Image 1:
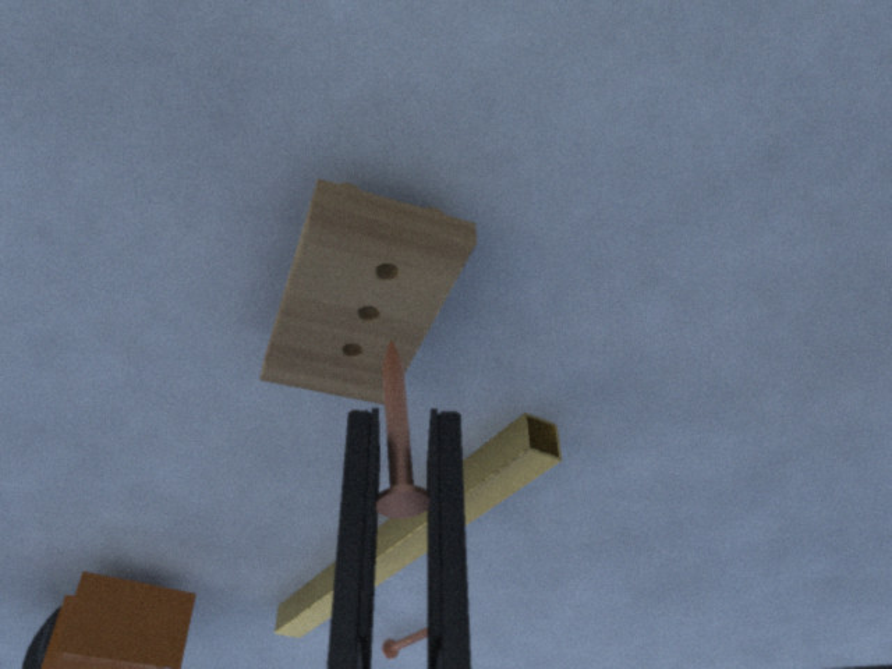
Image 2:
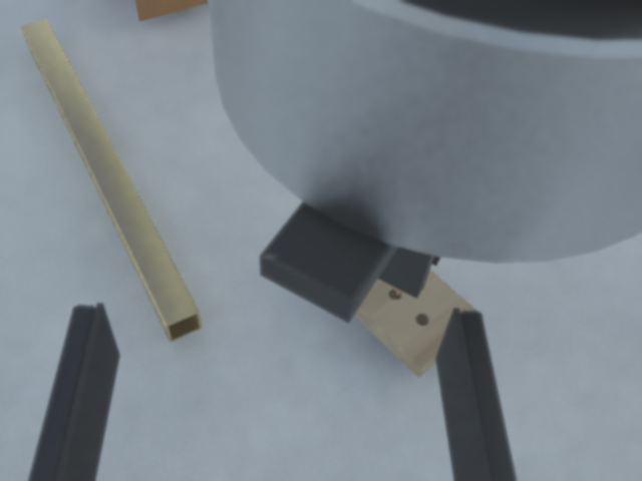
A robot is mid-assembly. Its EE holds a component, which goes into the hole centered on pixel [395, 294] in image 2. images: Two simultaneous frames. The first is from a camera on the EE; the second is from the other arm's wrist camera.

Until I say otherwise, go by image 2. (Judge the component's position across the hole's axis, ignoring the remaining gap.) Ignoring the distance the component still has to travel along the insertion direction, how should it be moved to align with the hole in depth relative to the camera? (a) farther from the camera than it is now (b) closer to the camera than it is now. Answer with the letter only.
a
